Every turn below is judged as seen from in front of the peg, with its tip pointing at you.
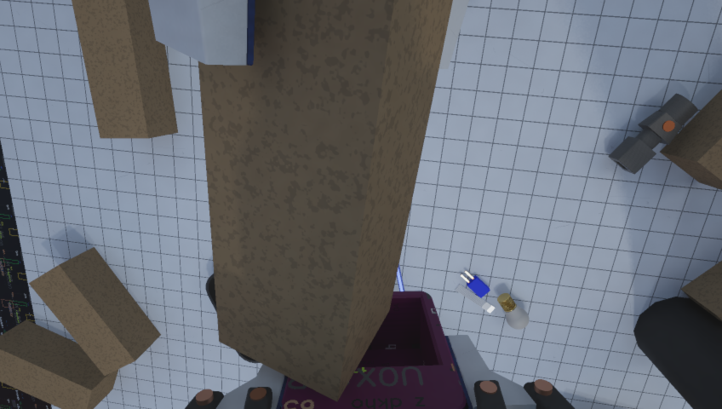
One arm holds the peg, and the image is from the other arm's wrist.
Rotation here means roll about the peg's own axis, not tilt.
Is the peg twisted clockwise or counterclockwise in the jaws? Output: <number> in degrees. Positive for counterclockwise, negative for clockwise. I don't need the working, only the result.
-22
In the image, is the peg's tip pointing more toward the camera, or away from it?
away
